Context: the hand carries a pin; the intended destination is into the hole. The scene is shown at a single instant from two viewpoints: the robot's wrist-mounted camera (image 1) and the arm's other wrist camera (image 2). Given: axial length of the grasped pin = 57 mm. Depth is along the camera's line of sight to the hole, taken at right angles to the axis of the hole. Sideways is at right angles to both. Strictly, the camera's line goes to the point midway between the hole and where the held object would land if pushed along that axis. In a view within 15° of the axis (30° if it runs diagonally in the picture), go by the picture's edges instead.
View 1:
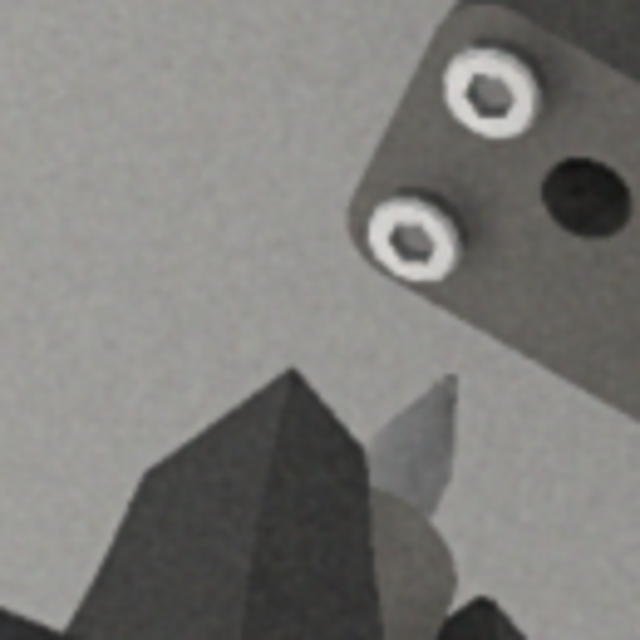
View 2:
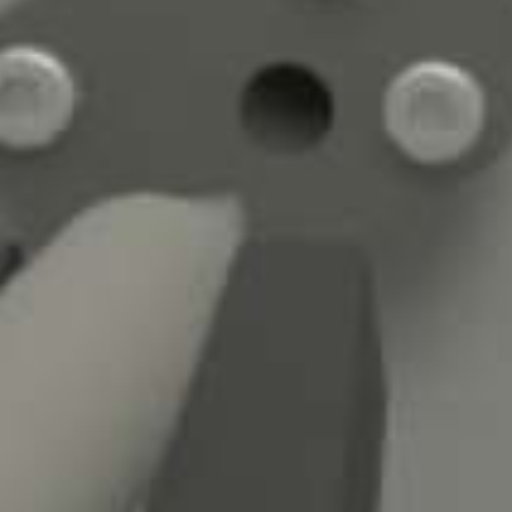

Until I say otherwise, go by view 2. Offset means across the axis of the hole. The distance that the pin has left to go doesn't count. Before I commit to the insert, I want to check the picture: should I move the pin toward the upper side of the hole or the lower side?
Move it toward the lower side in the picture.
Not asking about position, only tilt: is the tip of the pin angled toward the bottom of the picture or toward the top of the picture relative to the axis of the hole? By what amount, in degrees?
0°
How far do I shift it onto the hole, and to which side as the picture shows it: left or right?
1 mm to the left
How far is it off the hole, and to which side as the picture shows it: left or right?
1 mm to the right
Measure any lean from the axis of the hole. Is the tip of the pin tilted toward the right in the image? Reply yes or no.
yes
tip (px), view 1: (451, 379)
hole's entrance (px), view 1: (587, 198)
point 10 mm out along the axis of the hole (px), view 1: (541, 275)
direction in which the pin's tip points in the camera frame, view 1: [0.32, -0.61, 0.72]
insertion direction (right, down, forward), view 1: [0.36, -0.58, 0.74]
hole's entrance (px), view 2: (286, 109)
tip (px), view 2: (234, 200)
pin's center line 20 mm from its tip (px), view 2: (138, 313)
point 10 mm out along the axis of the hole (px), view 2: (257, 150)
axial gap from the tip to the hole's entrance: 24 mm
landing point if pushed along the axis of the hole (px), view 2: (306, 96)
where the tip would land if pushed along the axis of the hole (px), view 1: (566, 188)
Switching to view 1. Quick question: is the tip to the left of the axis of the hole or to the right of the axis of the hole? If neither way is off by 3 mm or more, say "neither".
neither
